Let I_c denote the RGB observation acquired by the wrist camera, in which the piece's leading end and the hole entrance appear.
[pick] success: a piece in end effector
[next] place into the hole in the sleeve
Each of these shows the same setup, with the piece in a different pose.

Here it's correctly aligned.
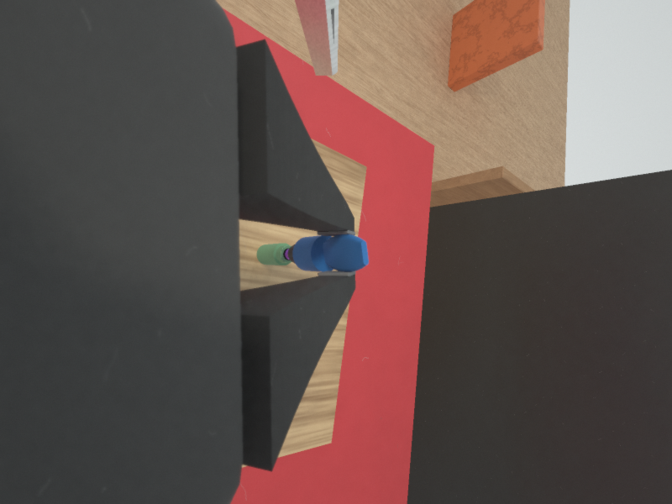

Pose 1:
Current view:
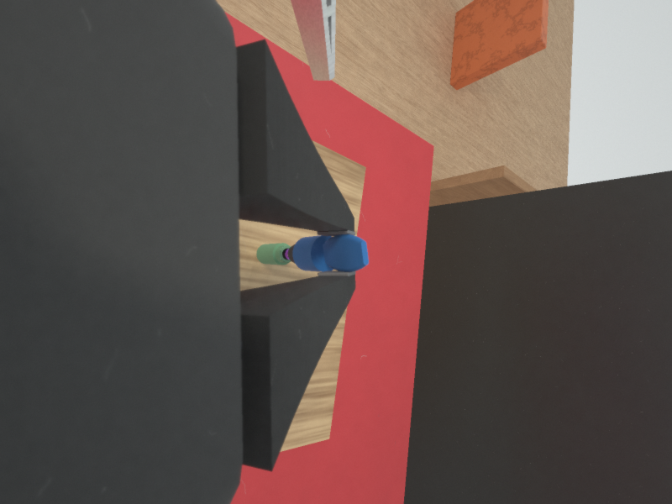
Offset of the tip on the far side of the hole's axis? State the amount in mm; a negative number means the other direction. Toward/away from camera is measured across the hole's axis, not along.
-1.4

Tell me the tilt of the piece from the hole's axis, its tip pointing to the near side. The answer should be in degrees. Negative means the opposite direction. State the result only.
0

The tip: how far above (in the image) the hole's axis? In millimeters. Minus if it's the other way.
-0.1
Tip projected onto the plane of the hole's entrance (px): (285, 254)
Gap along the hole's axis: 6.1 mm

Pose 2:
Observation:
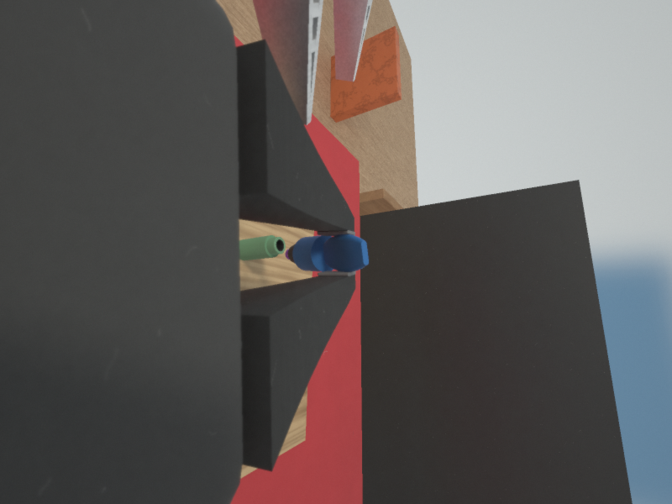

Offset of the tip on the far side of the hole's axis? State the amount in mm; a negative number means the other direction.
-0.7

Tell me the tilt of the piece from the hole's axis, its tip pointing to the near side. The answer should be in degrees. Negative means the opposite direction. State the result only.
-23

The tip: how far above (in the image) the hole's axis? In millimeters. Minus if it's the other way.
-7.3
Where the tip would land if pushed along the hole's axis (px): (280, 255)
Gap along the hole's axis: 8.6 mm

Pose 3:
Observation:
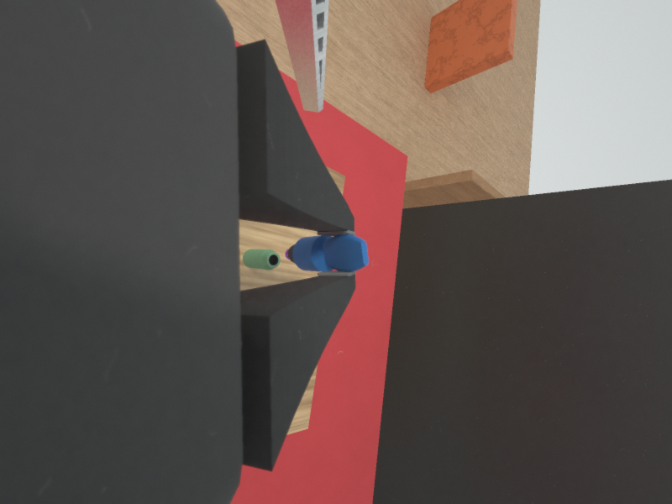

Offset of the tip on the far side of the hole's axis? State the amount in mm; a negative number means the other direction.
-4.0

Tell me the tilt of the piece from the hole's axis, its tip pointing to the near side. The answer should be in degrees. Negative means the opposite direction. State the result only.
-5

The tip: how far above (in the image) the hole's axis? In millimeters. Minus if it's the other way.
5.2
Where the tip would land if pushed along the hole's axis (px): (269, 253)
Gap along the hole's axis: 28.7 mm

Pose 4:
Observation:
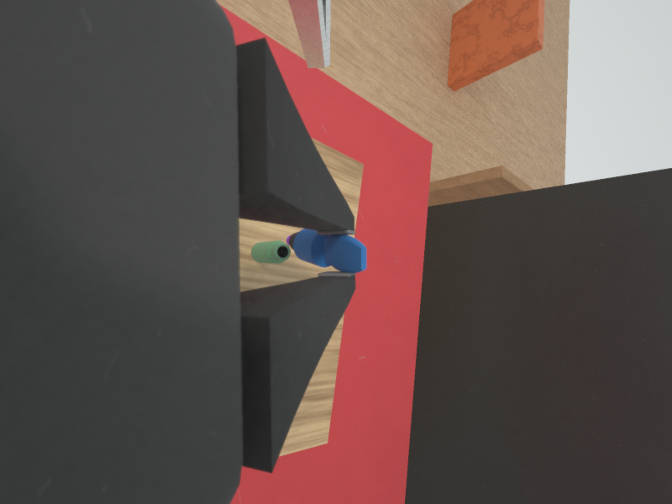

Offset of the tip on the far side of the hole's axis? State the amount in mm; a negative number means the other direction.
6.2

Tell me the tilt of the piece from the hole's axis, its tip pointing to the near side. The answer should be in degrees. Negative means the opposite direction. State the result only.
-2

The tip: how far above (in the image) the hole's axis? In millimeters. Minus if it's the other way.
8.0
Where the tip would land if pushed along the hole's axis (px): (289, 240)
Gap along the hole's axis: 2.2 mm

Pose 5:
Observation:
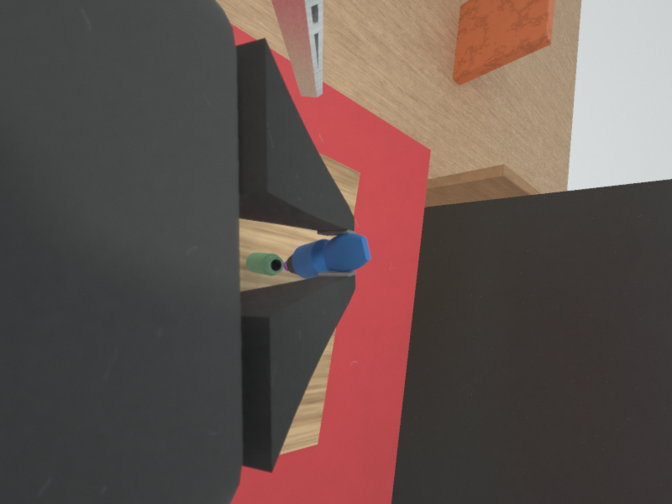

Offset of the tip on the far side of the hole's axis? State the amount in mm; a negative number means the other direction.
4.1

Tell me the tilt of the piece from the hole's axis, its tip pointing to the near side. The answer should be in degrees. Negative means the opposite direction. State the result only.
1

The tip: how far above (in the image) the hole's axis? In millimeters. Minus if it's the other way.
0.6
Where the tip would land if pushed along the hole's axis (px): (281, 265)
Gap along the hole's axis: 10.6 mm

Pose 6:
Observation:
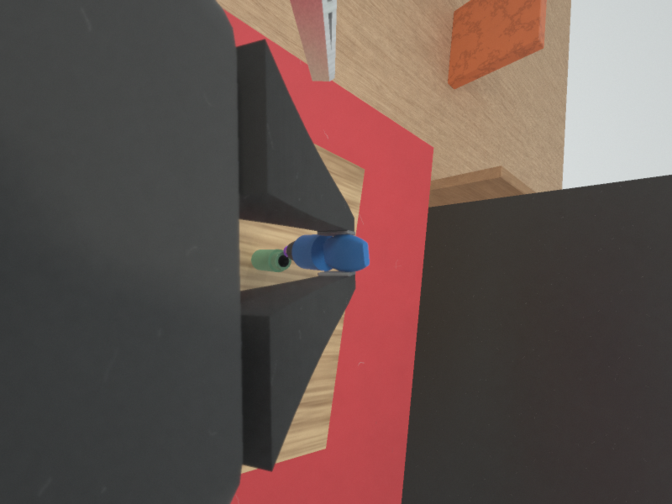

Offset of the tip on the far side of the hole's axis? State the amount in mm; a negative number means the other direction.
3.2

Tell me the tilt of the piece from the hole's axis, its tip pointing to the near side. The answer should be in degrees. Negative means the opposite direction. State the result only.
1

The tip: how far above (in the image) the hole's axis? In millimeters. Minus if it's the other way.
7.2
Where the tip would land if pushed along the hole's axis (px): (287, 251)
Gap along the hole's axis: 0.3 mm

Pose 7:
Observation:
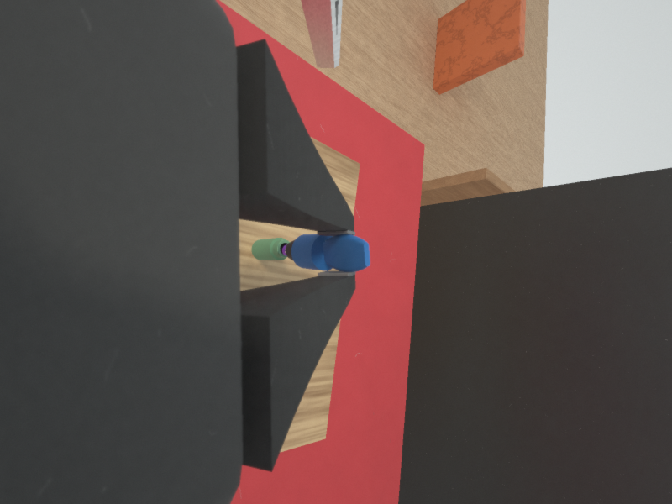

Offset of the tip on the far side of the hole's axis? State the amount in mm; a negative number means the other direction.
-0.3

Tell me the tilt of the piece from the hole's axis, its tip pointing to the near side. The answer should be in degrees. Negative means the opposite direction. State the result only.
0

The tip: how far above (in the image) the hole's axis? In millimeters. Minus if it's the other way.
-1.3
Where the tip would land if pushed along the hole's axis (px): (285, 250)
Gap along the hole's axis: 2.6 mm
